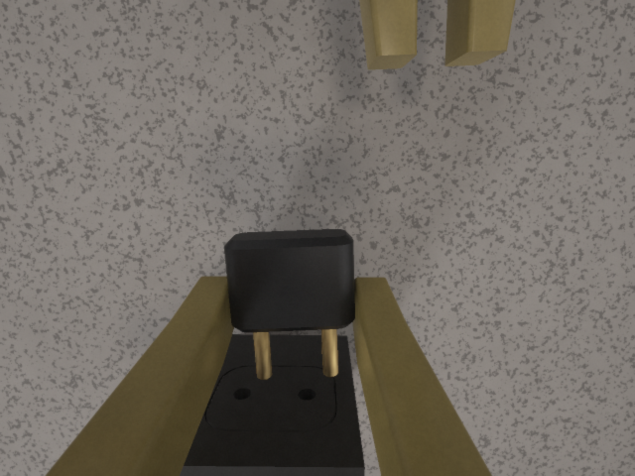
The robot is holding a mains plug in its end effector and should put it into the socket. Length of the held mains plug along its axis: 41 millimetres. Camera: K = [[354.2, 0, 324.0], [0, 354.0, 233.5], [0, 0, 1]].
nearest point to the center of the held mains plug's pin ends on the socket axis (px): (274, 373)
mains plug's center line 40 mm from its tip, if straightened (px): (297, 239)

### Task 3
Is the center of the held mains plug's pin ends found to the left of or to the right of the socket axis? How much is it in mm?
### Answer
right, 6.7 mm

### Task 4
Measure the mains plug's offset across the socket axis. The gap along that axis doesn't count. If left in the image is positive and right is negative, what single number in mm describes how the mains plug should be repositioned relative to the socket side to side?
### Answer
+6.7 mm

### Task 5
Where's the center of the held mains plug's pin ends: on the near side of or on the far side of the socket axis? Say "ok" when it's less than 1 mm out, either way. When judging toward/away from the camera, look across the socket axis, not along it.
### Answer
near side

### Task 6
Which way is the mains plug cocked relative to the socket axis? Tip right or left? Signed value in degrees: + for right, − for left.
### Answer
3

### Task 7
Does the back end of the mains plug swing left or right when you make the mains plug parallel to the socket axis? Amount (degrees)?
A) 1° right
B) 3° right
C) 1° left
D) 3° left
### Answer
B
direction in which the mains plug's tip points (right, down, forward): [0.04, 0.98, 0.21]
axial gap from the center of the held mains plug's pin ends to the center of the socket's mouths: 6.8 mm
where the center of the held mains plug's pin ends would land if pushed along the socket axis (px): (297, 395)
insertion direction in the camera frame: [-0.01, 0.98, 0.21]
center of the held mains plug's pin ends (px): (297, 375)
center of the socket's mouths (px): (274, 394)

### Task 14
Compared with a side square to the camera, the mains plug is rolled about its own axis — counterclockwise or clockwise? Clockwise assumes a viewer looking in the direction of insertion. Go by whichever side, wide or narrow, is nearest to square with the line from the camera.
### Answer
clockwise

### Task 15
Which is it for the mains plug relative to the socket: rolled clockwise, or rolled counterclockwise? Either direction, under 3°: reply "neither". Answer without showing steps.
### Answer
neither
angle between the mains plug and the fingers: 107°
